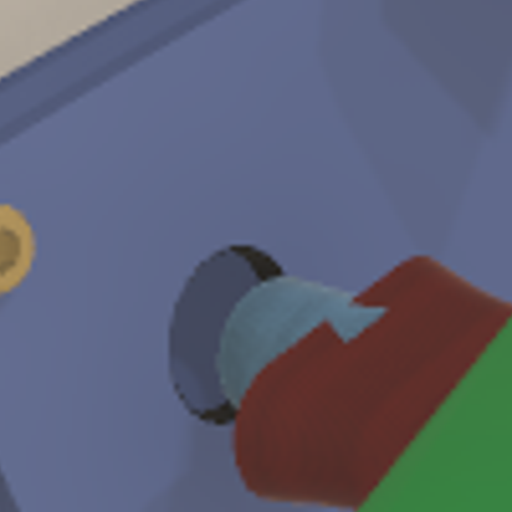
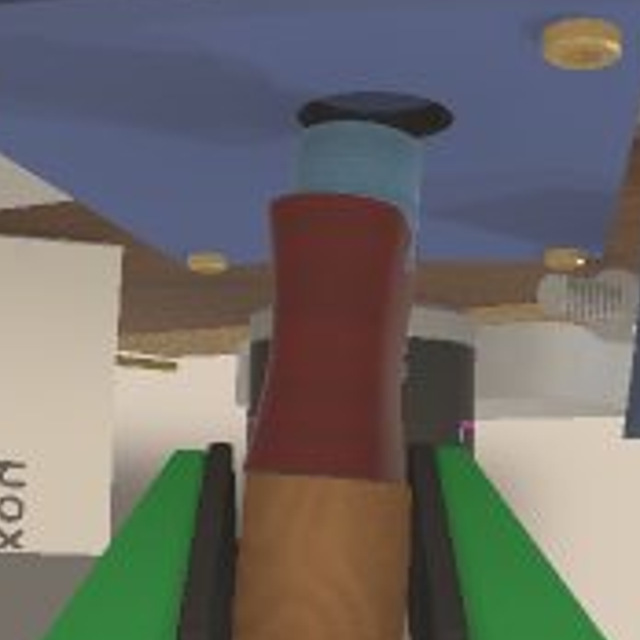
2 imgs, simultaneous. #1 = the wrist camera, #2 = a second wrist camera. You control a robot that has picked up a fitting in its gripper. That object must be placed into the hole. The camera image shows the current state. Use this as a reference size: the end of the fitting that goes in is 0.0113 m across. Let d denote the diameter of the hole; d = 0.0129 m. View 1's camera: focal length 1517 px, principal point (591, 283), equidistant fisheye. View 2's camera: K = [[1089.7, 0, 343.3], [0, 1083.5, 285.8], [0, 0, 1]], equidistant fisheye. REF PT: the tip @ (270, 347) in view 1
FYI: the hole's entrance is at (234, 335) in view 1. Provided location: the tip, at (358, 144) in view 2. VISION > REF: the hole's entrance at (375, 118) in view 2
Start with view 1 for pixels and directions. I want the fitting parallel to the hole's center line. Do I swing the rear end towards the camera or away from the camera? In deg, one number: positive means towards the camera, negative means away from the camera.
-1
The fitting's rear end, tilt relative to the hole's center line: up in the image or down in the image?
down
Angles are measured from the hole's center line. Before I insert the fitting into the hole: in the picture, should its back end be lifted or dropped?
Lifted
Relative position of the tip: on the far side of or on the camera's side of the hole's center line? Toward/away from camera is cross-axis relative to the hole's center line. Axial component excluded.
far side
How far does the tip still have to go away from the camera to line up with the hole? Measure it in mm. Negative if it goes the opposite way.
-2.3
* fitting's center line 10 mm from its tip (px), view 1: (365, 379)
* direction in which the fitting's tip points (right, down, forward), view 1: [-0.82, -0.21, 0.54]
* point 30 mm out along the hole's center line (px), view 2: (368, 463)
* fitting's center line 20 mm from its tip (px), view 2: (340, 365)
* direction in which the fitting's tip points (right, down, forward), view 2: [0.08, -0.97, 0.23]
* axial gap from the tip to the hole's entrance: 1.8 mm
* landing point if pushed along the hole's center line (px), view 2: (358, 124)
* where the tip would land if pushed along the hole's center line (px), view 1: (253, 343)
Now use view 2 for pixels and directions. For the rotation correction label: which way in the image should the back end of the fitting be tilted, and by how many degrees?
Right, 3°
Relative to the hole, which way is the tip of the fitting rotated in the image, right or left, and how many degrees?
Right, 3 degrees
